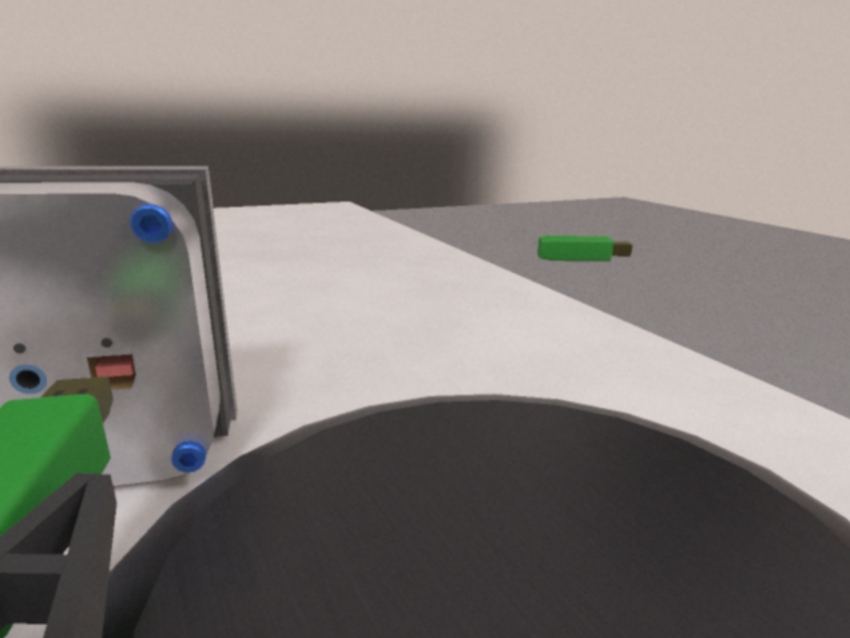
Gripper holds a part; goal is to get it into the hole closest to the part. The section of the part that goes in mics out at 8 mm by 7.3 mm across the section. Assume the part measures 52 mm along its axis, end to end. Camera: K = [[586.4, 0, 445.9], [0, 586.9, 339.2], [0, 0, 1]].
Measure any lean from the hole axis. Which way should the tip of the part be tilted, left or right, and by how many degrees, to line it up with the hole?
Left, 3 degrees
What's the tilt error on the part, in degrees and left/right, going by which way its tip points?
3° right
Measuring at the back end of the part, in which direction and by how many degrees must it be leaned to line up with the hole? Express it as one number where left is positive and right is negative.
-3°
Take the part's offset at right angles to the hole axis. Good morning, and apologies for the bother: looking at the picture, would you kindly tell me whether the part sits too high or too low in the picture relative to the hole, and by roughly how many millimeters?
Too high, by 2.9 mm
